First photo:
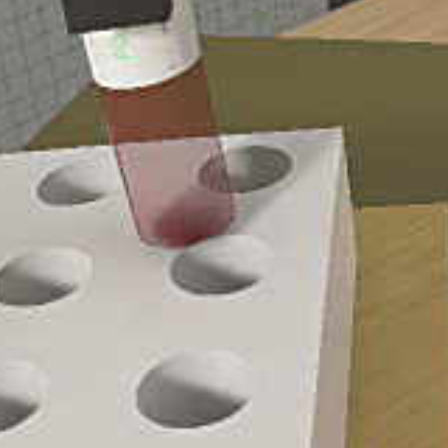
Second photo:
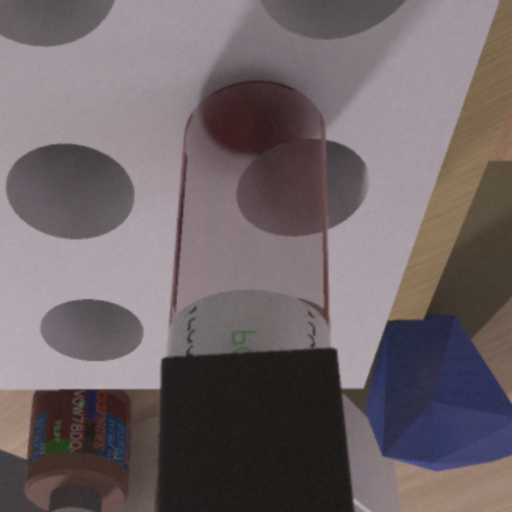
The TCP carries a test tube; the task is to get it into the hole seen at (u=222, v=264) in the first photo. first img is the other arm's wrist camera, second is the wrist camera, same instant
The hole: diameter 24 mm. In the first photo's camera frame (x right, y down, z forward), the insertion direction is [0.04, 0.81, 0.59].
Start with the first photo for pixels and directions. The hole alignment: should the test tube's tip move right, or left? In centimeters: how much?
right, 0.6 cm
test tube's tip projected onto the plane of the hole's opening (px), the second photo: [253, 126]
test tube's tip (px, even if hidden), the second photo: [253, 136]
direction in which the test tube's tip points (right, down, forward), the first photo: [0.10, 0.80, 0.60]
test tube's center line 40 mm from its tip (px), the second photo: [247, 334]
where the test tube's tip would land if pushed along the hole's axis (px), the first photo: [188, 231]
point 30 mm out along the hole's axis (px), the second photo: [312, 324]
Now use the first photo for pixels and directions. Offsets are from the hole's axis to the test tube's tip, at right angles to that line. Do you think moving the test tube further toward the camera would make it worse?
No
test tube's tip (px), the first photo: [187, 222]
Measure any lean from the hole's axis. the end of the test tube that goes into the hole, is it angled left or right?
right
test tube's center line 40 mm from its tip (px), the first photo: [147, 67]
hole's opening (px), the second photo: [302, 190]
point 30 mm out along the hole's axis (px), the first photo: [201, 144]
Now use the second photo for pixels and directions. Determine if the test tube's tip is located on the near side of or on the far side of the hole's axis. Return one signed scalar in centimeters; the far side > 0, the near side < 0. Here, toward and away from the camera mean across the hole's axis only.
-1.6
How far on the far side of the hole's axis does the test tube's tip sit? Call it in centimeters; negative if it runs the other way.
-1.6
